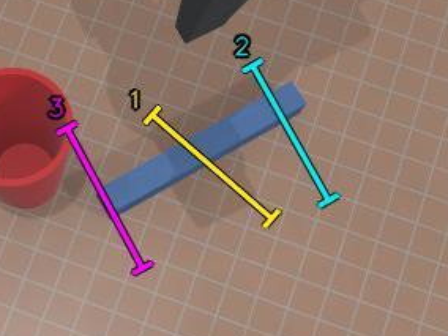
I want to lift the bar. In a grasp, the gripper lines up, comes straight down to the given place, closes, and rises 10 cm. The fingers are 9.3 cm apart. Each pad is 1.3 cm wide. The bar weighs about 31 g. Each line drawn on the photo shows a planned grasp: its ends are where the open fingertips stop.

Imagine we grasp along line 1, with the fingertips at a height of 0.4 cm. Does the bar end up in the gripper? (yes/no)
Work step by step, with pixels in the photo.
Open fingertips: (152, 115) and (271, 218)
Way in: clear.
The fingers overlap it by 1.2 cm from their tips.
Width at the pads: 1.9 cm
Once gripped, the pads press on it head-on.
Weight: about 31 g
Center of mass: (200, 150), 0.2 cm horizontally from the middle of where it's gripped
The pads can hold that.
Answer: yes
